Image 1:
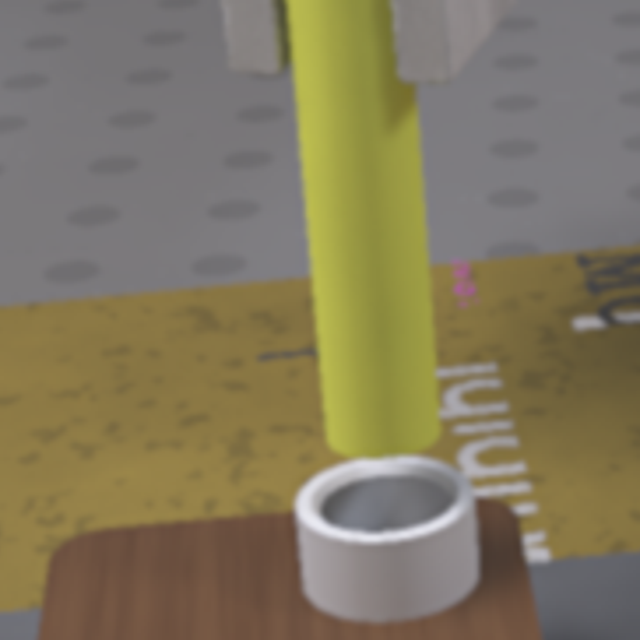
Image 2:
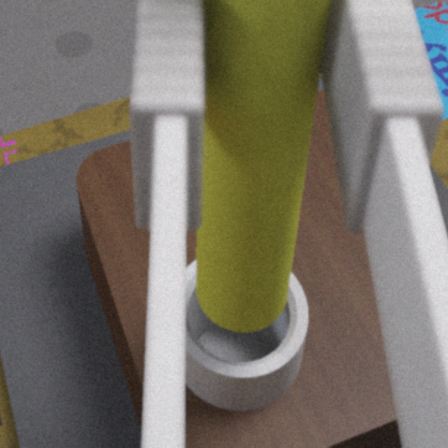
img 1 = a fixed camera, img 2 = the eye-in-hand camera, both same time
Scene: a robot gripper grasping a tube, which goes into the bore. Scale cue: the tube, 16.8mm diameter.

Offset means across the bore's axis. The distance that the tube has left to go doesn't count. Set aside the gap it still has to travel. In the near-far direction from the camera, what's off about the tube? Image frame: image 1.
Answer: It's too far from the camera.
